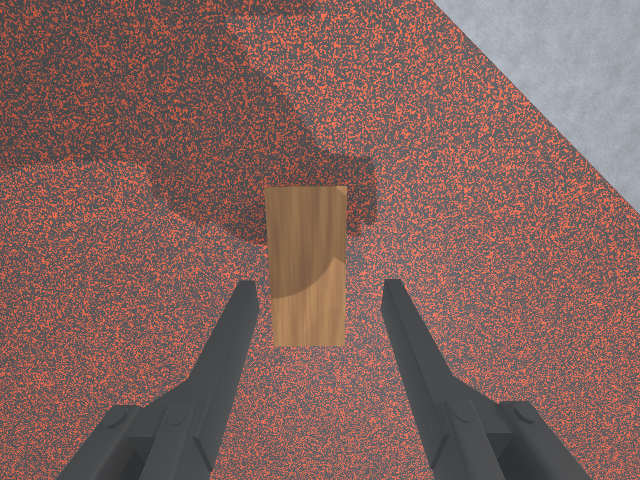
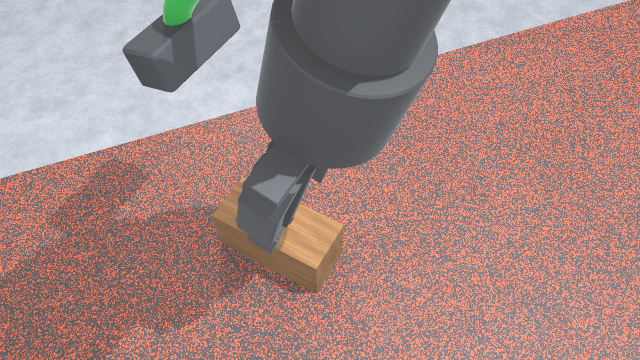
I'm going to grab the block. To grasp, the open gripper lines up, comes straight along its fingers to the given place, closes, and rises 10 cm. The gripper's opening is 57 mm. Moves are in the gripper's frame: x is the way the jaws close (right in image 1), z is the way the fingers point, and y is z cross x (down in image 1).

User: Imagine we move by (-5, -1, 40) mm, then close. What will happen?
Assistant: It's held firmly, and lifts cleanly.

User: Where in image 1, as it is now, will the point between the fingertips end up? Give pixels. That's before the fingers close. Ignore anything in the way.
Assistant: (311, 250)

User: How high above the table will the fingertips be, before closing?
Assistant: 16 mm
